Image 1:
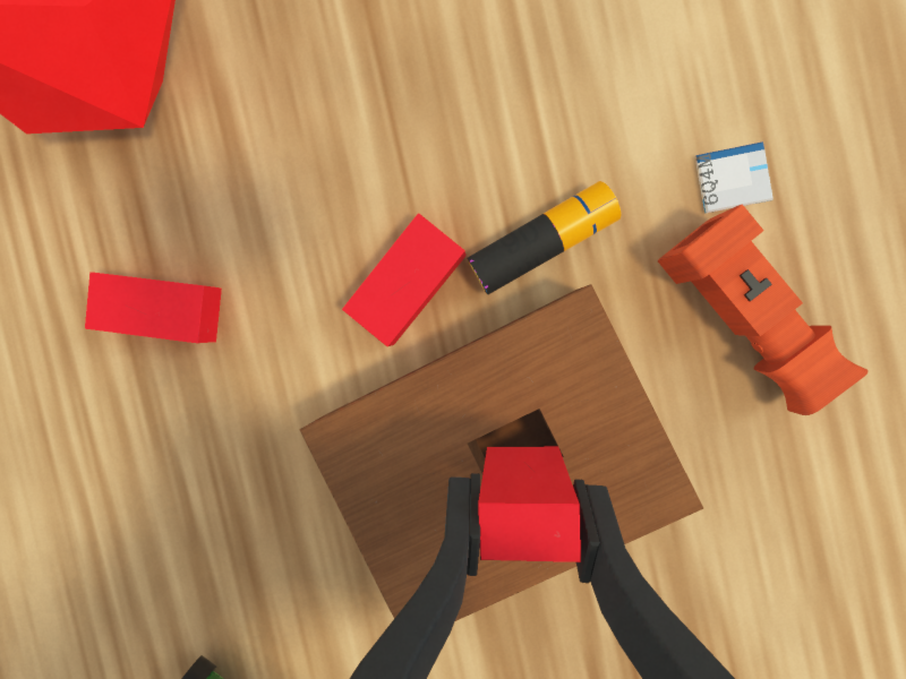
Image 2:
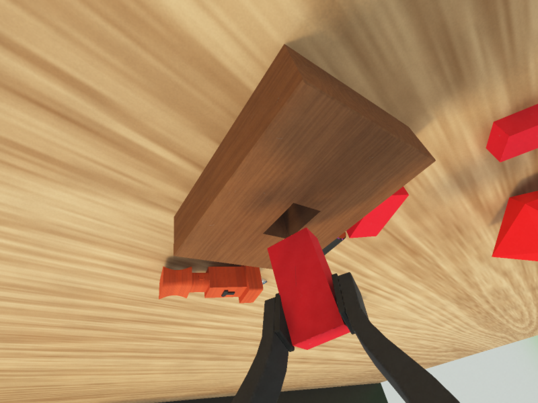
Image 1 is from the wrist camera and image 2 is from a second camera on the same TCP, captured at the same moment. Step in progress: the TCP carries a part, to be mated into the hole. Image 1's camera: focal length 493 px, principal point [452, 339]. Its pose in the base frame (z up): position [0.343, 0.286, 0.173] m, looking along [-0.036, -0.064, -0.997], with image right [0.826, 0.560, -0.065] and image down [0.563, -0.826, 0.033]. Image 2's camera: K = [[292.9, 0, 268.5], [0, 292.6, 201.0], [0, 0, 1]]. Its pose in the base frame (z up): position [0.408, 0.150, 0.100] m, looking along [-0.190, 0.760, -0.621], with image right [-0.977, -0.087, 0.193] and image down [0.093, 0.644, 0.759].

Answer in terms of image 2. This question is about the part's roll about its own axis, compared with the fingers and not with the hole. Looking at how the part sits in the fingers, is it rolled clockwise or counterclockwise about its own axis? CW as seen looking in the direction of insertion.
counterclockwise
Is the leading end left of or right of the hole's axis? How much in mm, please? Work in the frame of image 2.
2.1 mm left
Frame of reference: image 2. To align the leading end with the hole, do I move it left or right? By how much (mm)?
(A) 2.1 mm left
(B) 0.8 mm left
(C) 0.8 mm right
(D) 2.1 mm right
D
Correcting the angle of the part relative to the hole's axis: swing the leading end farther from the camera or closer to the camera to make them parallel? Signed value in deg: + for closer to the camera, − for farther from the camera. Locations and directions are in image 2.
2
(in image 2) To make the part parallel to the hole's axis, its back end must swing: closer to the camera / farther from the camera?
farther
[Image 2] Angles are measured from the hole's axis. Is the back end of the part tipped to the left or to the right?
right
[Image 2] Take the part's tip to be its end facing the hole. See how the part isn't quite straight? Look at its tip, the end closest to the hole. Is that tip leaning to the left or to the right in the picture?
Left
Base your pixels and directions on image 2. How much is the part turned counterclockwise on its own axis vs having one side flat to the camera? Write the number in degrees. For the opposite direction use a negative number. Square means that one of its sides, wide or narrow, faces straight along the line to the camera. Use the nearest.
18
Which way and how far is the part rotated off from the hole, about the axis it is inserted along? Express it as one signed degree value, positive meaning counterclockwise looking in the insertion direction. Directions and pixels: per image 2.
-25°
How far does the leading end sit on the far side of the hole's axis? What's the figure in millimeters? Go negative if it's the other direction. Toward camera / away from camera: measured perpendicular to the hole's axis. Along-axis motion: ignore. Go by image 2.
-1.4
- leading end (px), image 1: [523, 467]
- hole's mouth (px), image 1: [515, 450]
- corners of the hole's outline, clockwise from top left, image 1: [467, 443], [539, 408], [563, 456], [491, 491]
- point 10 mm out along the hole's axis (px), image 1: [517, 459]
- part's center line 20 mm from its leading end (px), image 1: [525, 493]
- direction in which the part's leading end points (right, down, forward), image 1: [0.11, -0.06, 0.99]
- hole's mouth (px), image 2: [291, 222]
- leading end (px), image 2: [292, 242]
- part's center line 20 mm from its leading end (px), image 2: [306, 284]
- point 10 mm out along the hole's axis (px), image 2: [296, 240]
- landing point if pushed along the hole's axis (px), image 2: [286, 222]
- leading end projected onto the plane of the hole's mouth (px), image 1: [520, 456]
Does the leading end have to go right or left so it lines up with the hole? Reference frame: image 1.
left
